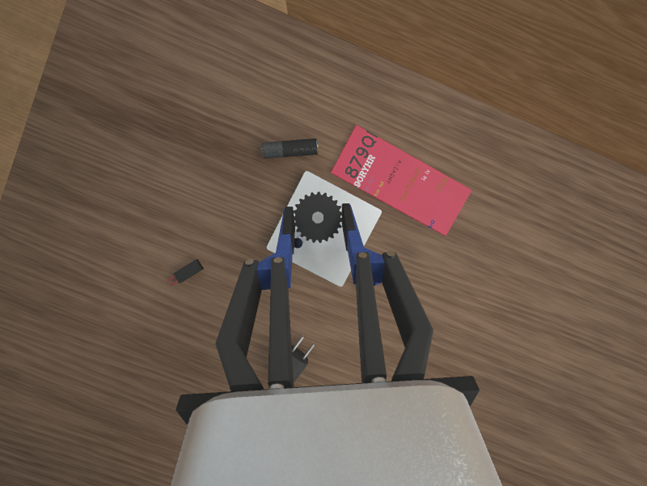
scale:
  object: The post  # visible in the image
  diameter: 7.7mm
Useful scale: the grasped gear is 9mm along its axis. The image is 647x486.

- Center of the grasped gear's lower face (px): (317, 217)
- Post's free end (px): (297, 243)
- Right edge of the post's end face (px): (302, 243)
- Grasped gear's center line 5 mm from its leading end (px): (317, 217)
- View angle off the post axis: 6 degrees
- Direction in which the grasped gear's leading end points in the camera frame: [-0.01, -0.08, 1.00]

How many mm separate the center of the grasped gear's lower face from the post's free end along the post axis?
Can't tell exactly from nearly end-on: roughly 0 to 17 mm. A look from the side would help.
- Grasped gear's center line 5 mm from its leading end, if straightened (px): (317, 217)
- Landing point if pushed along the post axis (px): (318, 217)

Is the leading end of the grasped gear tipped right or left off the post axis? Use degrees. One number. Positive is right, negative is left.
0

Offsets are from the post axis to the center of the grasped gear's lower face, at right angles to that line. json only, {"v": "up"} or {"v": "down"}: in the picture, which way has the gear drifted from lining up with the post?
{"v": "up"}
